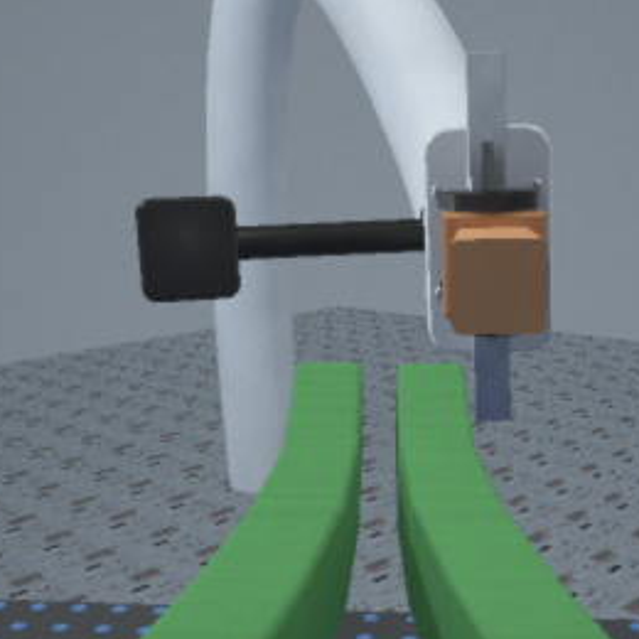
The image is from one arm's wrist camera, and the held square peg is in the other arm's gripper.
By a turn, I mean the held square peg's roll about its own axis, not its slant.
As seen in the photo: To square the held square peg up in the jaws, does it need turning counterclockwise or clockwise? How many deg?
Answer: 1.4° counterclockwise

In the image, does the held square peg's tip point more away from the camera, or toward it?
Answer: toward

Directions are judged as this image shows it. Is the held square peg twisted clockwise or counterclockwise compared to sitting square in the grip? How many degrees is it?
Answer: 1.4° clockwise
